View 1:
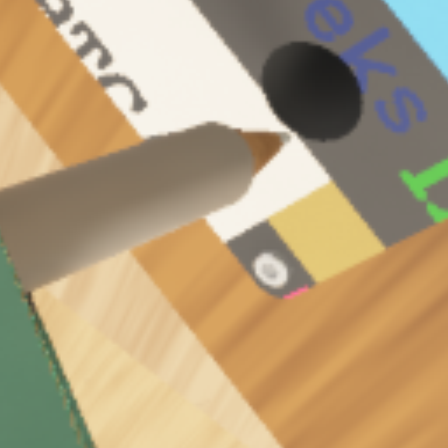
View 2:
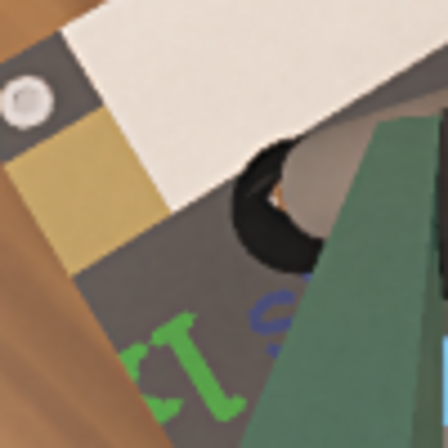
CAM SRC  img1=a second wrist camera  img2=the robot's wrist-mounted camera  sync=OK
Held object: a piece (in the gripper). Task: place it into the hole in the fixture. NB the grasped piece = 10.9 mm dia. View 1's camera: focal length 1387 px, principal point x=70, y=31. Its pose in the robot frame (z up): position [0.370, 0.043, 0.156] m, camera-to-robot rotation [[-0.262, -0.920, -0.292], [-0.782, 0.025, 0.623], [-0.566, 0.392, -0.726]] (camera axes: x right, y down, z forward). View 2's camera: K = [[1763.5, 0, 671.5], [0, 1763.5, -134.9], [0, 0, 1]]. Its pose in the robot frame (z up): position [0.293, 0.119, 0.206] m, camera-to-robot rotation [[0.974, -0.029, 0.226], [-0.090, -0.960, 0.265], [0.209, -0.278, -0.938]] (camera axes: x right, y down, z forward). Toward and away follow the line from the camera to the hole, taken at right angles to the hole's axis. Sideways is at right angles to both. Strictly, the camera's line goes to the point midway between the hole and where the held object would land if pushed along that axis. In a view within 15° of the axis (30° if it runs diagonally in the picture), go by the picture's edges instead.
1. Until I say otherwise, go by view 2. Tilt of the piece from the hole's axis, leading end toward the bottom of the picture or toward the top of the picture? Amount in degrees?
1 degree up

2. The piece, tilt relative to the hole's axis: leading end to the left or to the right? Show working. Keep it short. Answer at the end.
Leading end at x=275, y=198
20 mm back along its center line: x=334, y=183
If it were straight, that would be at x=275, y=177
The difference has a component of 59.7 px to the right
At about 10.36 px/mm, that's 59.7 / 10.36 = 5.8 mm
Its tail end leans asin(5.8 / 20) = 17° that way, so its leading end points to the left
Answer: left
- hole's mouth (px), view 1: x=311, y=92
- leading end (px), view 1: x=288, y=136
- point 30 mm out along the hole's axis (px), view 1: x=205, y=193
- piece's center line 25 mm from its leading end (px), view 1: x=195, y=171
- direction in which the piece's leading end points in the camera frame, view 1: [0.58, -0.11, 0.81]
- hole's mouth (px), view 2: x=301, y=203
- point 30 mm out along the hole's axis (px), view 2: x=305, y=173
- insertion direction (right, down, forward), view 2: [-0.21, 0.28, 0.94]
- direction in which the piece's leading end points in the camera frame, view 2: [-0.48, 0.23, 0.84]
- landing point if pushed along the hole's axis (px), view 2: x=275, y=205
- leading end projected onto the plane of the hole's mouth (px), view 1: x=315, y=110

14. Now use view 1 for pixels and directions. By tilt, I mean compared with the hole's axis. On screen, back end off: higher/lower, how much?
Higher, 11°

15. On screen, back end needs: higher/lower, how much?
Lower, 11°
